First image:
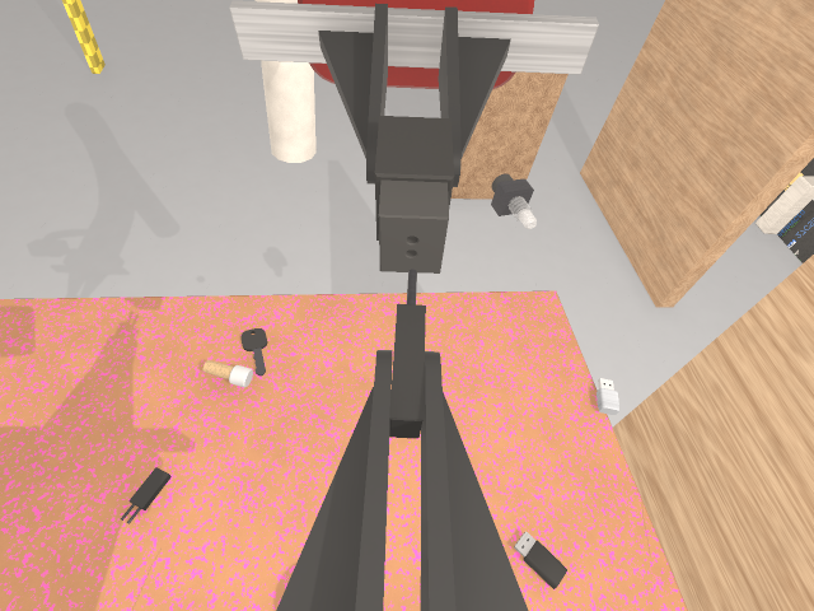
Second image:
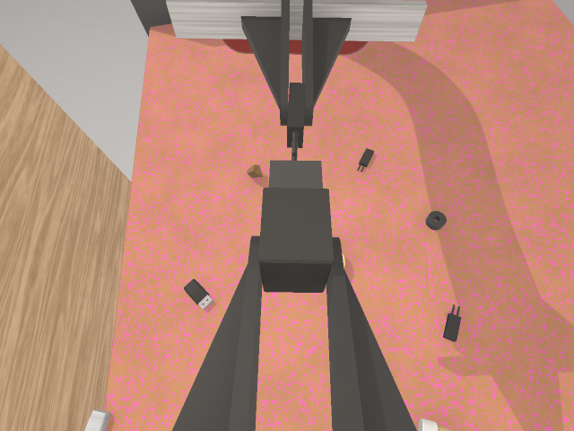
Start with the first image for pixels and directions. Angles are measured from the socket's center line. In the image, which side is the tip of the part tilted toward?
Right
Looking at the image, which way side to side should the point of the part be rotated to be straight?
Left
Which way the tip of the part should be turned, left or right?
It should be turned to the left.
